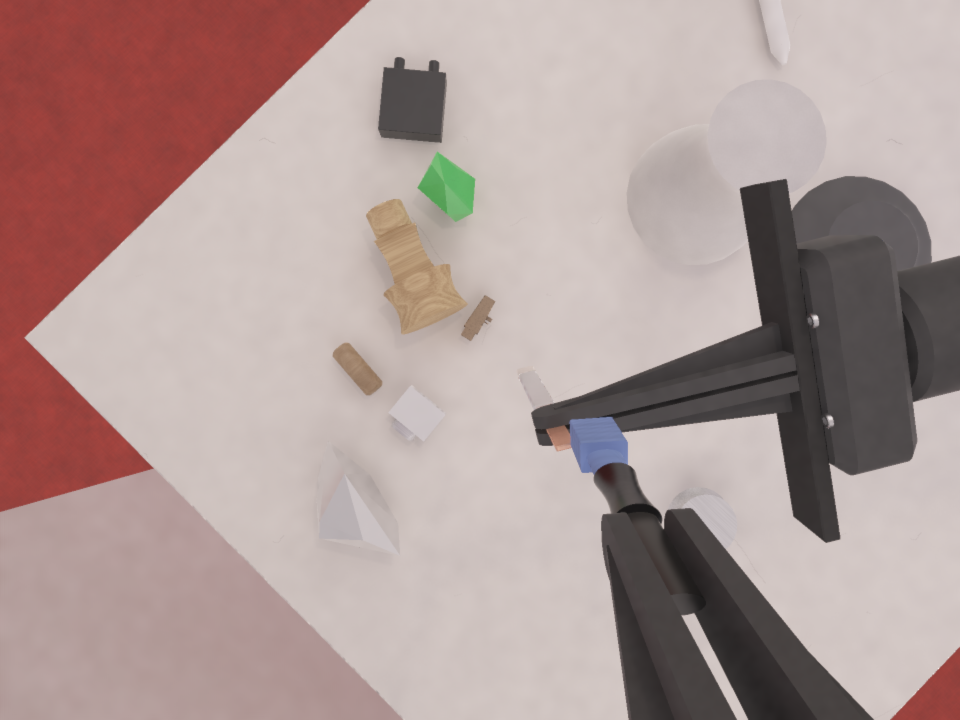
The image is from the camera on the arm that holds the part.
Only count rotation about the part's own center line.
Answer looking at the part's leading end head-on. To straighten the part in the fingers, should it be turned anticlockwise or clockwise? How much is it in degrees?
0°
